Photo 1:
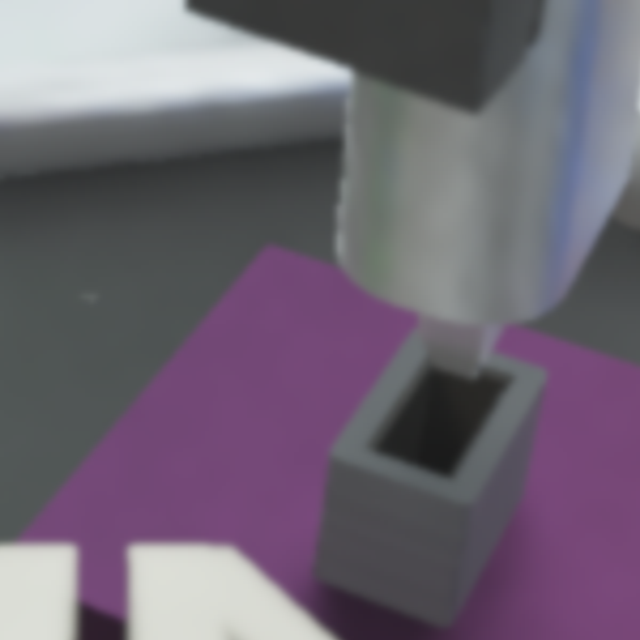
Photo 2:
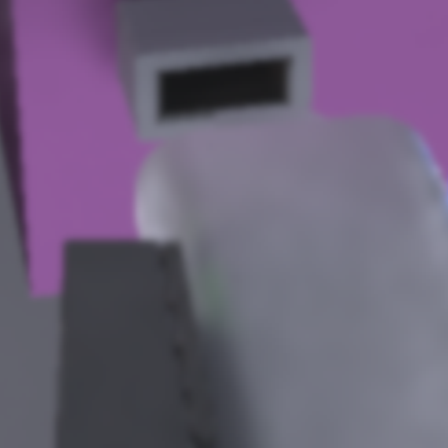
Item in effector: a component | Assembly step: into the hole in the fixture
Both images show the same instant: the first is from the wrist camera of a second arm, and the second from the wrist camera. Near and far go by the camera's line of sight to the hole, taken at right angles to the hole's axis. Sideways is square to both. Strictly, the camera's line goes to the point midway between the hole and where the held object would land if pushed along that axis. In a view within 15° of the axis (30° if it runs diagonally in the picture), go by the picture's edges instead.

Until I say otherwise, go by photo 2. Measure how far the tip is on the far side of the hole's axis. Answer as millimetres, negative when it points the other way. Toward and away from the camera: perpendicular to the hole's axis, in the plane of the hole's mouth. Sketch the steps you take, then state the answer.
Photo 2: tip at (258, 121), hole at (224, 90)
Photo 1: tip at (471, 342), hole at (441, 411)
Let g be the gap along the axis, d the offset away from photo 2's camera, and s the offset to the right in photo 2
s ≈ 1.7 mm
In photo 2 it looks 3.4 mm out along the axis: 0.6 g + 0.8 d - 0.01 s = 3.4
In photo 1 it looks 4.4 mm out along the axis: 0.81 g + 0.06 d + 0.59 s = 4.4
Solving: g = 4.1 mm, d = 1.2 mm
=> 1.2

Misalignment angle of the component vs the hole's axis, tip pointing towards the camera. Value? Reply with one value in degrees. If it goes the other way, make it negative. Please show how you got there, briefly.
Tip at (258, 121)
30 mm back along its center line: (341, 364)
If it were straight, that would be at (367, 372)
The difference has a component of 16.1 px closer to the camera
At about 10.77 px/mm, that's 16.1 / 10.77 = 1.5 mm
Its back end leans asin(1.5 / 30) = 3° that way, so its tip points farther from the camera
=> -3

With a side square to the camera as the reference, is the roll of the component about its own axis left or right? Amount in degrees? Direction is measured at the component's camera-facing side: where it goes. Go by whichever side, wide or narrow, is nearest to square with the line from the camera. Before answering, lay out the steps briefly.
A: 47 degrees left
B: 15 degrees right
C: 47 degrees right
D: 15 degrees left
Across its tip, its midline runs from (219, 124) to (298, 117)
Square to the camera, that would run from (221, 132) to (296, 109)
So it's rolled about 15° right
=> B

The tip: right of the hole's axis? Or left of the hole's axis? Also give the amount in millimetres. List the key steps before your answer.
Tip at (258, 121), hole at (224, 90)
Gap along the axis ≈ 4.1 mm
Pushed straight in, it lands at (246, 93)
Its miss has a component of 19.6 px right
Scale that way ≈ 11.75 px/mm
Offset = 19.6 / 11.75 = 1.7 mm
=> 1.7 mm right

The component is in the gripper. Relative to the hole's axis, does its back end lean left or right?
Left

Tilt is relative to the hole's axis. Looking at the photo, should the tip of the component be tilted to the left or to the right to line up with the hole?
To the left.

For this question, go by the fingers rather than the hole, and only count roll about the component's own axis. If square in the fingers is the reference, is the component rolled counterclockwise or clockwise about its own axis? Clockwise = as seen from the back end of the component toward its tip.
Counterclockwise

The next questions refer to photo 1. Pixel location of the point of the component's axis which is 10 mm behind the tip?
(488, 204)

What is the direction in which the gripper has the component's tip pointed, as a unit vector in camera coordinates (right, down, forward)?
[-0.01, 0.86, 0.51]

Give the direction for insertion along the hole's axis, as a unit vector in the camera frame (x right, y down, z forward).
[-0.07, 0.88, 0.47]

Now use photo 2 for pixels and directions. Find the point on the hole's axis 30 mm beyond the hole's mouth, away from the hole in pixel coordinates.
(322, 328)

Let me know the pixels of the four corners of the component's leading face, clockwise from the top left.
(219, 111), (298, 104), (298, 130), (219, 136)

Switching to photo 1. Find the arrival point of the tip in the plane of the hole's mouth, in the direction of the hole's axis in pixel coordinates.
(462, 397)

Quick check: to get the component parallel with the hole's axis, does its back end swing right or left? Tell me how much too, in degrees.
3 degrees right
